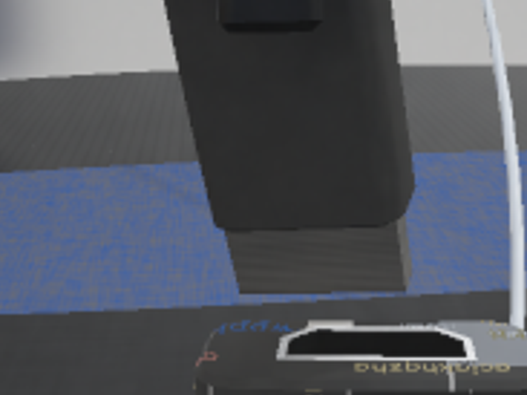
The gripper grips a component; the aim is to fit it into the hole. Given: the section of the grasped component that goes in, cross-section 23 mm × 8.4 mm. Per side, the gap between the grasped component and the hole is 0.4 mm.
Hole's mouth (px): x=376, y=343
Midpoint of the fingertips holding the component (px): x=268, y=19
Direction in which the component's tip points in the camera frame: [0.13, 0.88, 0.45]
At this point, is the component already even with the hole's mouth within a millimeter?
No
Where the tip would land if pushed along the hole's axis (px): x=329, y=334
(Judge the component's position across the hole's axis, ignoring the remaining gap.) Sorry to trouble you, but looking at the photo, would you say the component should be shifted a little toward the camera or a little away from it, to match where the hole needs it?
toward
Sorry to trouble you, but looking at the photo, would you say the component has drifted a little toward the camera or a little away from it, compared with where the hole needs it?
away
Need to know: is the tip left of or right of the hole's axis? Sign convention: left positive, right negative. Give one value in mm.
6.5
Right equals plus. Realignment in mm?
6.5 mm
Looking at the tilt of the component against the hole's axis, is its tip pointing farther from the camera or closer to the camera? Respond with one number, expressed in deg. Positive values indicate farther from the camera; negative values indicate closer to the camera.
11
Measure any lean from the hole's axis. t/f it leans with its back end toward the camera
true
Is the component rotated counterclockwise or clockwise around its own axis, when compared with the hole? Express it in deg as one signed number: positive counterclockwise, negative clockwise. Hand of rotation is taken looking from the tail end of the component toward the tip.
-13
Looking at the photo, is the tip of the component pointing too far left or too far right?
It's pointing too far right.
